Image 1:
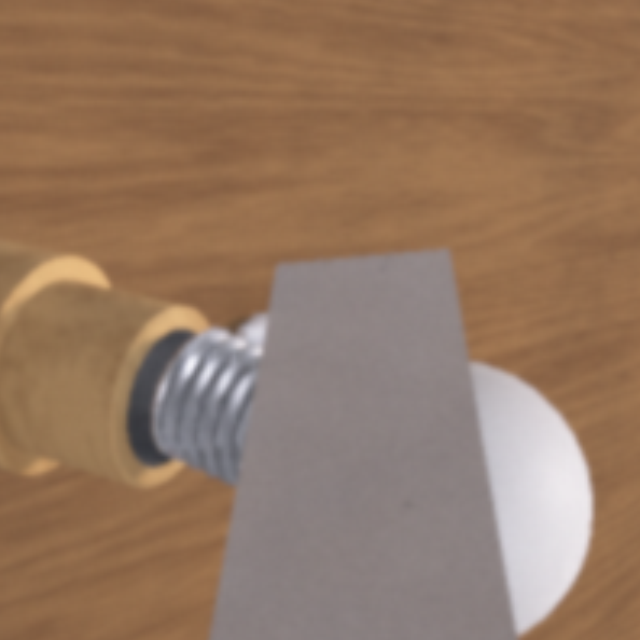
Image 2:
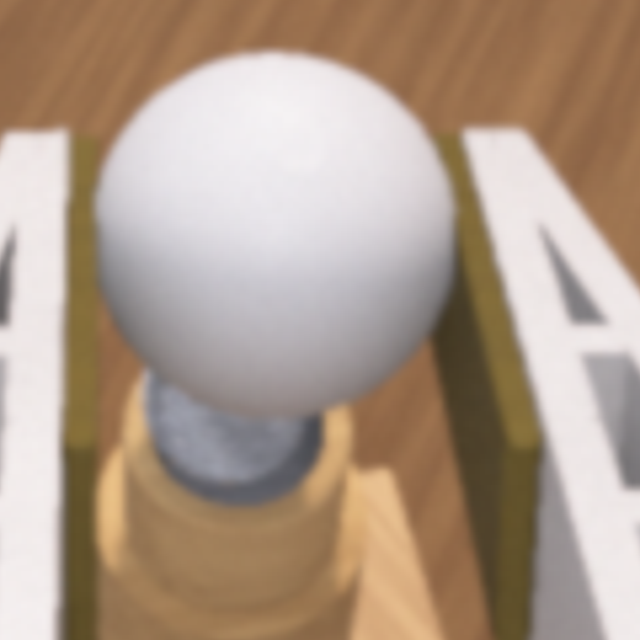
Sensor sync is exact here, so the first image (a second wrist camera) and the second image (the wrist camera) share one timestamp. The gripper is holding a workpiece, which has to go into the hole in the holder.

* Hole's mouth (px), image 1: (169, 397)
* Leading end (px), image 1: (192, 391)
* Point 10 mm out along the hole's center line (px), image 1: (265, 424)
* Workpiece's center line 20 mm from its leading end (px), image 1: (384, 476)
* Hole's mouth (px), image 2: (237, 427)
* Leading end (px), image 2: (223, 406)
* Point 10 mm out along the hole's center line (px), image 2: (242, 355)
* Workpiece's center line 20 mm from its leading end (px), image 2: (261, 278)
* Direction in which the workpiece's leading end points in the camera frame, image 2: [-0.09, 0.53, 0.84]
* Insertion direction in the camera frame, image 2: [0.00, 0.61, 0.79]
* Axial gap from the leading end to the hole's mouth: 2.4 mm
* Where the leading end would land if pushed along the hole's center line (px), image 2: (222, 423)
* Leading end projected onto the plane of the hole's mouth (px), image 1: (169, 385)
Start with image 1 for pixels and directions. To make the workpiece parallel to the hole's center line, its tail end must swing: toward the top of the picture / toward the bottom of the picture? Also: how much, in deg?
7° up
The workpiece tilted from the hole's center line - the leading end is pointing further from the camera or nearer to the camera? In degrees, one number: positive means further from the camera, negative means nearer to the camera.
0
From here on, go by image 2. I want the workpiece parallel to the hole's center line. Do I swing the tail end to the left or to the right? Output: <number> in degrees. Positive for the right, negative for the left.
-6
